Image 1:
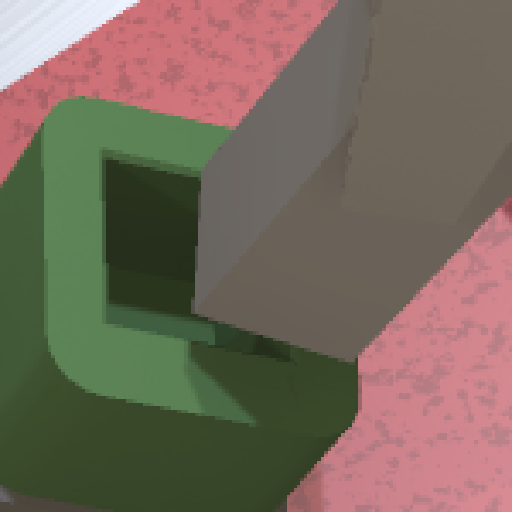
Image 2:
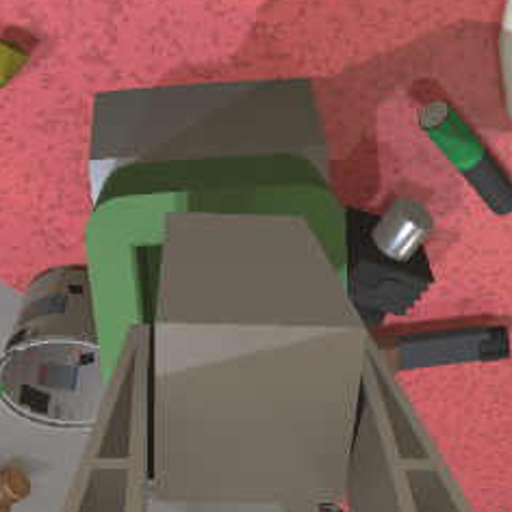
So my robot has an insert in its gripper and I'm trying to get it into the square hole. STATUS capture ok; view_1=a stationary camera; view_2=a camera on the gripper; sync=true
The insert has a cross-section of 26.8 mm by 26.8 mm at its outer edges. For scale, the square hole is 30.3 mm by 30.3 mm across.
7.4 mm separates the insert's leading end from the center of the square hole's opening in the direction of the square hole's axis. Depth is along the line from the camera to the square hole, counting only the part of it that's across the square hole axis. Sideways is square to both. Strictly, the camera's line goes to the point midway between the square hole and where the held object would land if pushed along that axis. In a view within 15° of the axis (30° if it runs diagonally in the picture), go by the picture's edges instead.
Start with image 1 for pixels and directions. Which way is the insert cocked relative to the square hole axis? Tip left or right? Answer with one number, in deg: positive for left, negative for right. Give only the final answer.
2
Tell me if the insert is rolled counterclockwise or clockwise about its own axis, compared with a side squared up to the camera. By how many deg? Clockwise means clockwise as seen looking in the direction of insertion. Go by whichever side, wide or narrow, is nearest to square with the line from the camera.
30° counterclockwise
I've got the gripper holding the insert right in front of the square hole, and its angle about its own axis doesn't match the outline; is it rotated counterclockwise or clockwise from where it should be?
It's rotated 5° clockwise from where it should be.
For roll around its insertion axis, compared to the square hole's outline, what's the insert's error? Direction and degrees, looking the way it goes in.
Clockwise 5°
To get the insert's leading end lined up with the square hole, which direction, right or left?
left
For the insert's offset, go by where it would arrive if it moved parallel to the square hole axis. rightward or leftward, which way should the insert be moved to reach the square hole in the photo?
leftward
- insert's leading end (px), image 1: [276, 265]
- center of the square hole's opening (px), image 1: [199, 255]
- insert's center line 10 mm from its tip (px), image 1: [306, 232]
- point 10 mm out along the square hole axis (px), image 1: [225, 221]
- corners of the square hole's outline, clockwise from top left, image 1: [106, 154], [284, 193], [293, 357], [110, 320]
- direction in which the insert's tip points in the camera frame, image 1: [-0.46, 0.42, 0.78]
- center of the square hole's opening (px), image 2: [213, 309]
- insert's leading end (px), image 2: [232, 278]
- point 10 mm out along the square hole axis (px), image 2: [214, 328]
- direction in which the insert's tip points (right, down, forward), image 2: [0.04, -0.42, 0.91]
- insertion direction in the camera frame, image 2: [0.04, -0.45, 0.89]
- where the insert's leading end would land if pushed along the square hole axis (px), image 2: [230, 266]
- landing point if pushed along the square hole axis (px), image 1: [257, 290]
